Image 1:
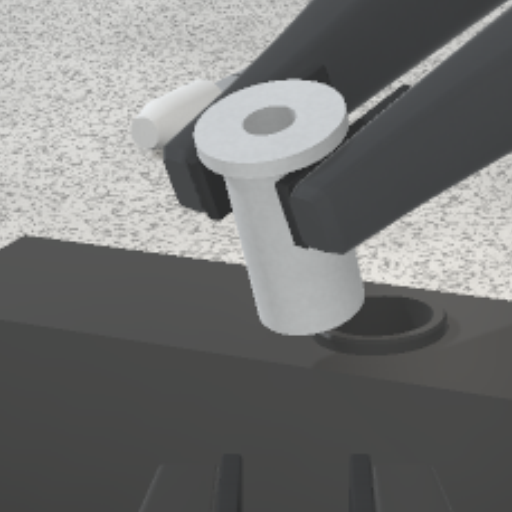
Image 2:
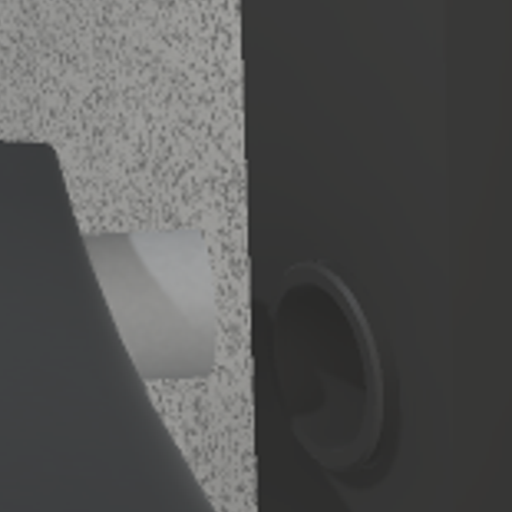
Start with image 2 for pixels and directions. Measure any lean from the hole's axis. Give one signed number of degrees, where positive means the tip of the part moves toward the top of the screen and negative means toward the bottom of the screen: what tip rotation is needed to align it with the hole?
5.6
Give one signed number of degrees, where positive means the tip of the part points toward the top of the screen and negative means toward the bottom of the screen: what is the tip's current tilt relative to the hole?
-5.6
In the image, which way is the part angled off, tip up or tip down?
Tip down
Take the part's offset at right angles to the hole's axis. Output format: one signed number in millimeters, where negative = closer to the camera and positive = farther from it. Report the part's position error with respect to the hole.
9.0
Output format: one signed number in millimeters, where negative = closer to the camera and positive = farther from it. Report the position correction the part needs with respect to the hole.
-9.0
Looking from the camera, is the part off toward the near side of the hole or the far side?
Far side
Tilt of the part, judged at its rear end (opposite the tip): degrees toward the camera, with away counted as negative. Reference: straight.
-14.8°
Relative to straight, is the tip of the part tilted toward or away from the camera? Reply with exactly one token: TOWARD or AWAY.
TOWARD
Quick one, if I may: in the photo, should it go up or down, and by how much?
Down, 6.7 mm
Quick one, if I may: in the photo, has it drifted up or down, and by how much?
Up, 6.7 mm
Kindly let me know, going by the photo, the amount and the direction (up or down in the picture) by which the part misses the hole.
Up, 6.7 mm
